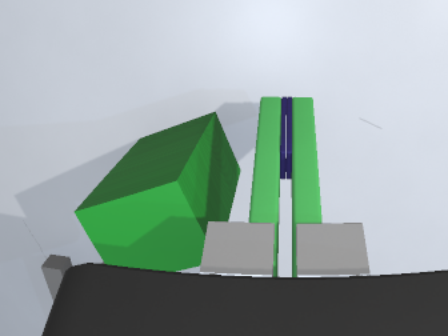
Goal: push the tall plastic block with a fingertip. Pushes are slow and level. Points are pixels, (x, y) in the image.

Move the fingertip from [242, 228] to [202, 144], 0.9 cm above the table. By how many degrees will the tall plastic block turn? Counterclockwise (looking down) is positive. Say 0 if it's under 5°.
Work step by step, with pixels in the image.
In the image, it goes mostly up.
The center of mass is at [170, 188]. Projected to the push's height, it's at [185, 161].
The push's line passes right of the center of mass.
Pushing up, right of the center of mass, turns it counterclockwise.
Answer: 37
